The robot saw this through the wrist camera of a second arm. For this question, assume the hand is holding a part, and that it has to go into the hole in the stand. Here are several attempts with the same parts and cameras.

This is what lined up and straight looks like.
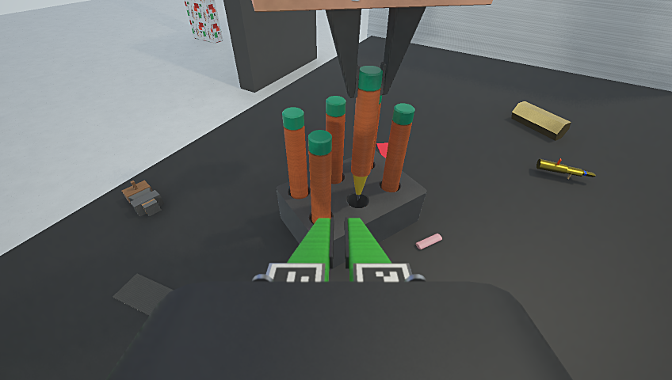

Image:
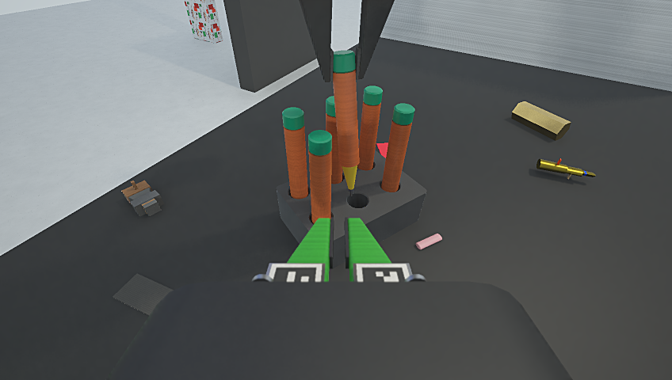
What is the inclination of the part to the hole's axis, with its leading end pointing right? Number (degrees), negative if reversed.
6.6
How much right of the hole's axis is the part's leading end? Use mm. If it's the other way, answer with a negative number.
-5.7

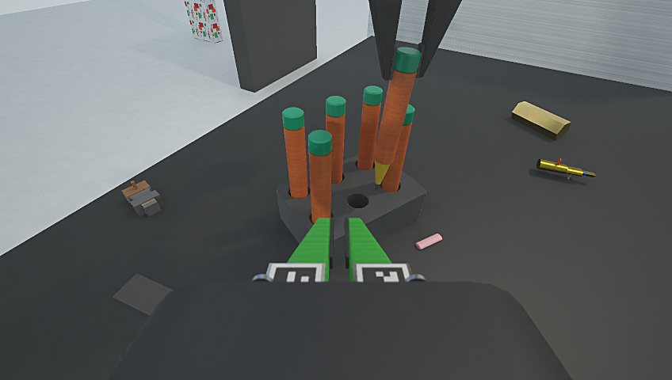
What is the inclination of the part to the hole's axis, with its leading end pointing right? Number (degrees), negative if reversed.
-3.7
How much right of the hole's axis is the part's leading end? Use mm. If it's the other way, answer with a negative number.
14.7

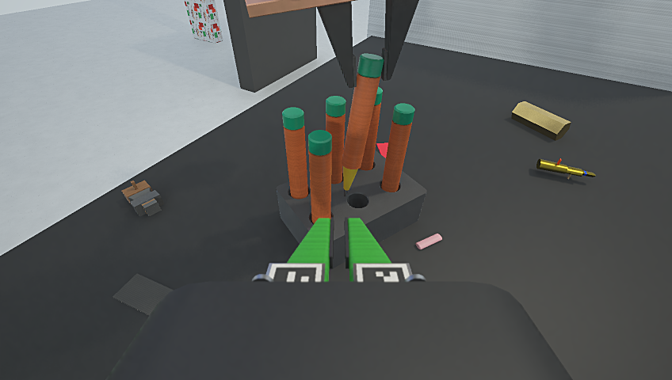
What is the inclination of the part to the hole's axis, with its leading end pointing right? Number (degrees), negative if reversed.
-6.0
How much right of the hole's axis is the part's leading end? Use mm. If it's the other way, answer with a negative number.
-11.3

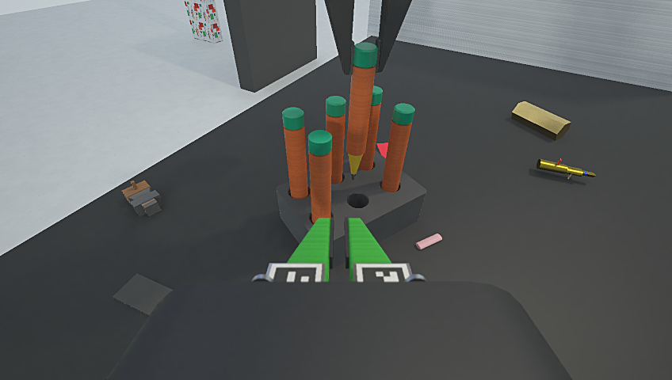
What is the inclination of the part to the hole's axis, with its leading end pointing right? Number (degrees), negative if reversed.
-0.8
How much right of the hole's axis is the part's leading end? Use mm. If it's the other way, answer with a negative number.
-5.8
